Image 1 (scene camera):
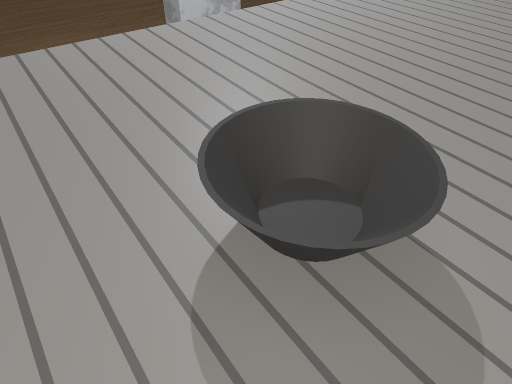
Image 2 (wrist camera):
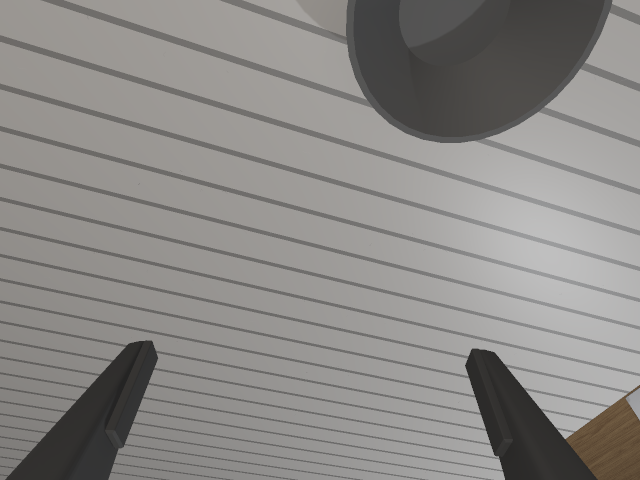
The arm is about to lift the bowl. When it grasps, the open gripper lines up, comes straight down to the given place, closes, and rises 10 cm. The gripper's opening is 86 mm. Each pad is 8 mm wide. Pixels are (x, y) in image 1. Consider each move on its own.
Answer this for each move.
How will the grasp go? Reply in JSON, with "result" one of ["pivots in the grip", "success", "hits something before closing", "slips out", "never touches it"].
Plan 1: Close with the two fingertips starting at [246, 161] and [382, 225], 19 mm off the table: {"result": "hits something before closing"}
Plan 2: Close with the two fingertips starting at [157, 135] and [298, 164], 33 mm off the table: {"result": "pivots in the grip"}
